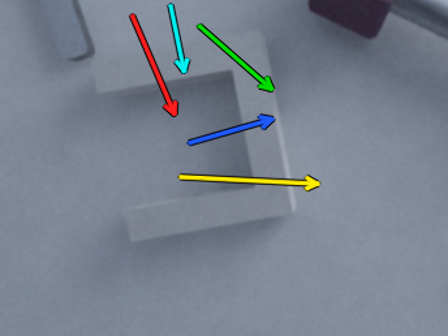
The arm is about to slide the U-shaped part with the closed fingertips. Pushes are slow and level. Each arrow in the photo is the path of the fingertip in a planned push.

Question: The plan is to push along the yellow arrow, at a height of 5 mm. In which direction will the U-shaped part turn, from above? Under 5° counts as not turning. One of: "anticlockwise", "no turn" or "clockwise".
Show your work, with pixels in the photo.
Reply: The push goes from [180, 177] to [317, 183].
In the photo, it goes mostly right.
The center of mass is at [215, 135].
The push's line passes below the center of mass.
Pushing right, below the center of mass, turns it counterclockwise.
Answer: anticlockwise
